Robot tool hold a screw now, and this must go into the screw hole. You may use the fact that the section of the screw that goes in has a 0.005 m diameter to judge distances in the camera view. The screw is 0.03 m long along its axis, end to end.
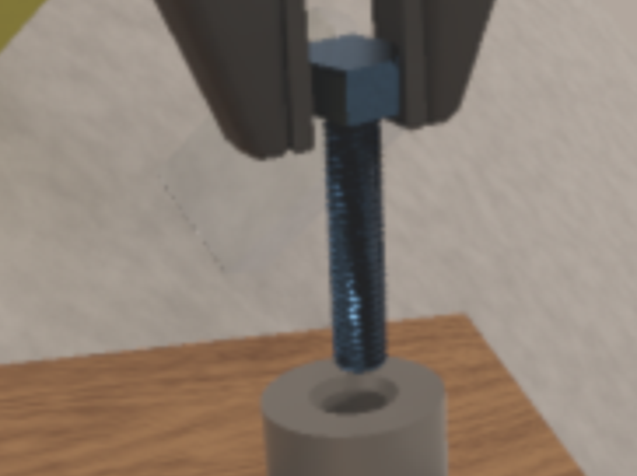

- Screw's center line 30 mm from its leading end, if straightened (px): (343, 34)
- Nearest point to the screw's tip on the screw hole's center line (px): (351, 353)

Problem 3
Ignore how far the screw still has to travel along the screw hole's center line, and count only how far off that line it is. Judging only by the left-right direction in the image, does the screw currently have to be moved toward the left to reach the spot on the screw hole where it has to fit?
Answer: Yes

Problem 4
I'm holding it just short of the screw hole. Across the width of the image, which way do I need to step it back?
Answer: To the left.
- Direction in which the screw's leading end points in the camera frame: [-0.04, 0.88, 0.47]
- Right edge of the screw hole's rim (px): (387, 391)
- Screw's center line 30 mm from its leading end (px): (349, 51)
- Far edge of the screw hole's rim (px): (352, 379)

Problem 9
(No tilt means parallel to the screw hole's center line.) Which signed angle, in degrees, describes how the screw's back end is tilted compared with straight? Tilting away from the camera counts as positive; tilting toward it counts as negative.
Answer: -9°

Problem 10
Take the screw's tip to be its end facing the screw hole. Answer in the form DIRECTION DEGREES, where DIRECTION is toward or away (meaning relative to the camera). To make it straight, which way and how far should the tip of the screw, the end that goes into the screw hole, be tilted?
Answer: toward 9
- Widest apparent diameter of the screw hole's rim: 67 px
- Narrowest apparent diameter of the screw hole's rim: 29 px
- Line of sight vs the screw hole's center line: 64°

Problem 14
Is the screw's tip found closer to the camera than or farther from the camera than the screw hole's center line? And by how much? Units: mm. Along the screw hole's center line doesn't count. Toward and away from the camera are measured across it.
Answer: Closer, 2 mm

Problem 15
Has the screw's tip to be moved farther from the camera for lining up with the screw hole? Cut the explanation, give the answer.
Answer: Yes
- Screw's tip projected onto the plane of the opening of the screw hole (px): (362, 400)
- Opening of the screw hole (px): (353, 393)
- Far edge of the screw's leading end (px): (359, 345)
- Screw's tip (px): (360, 359)
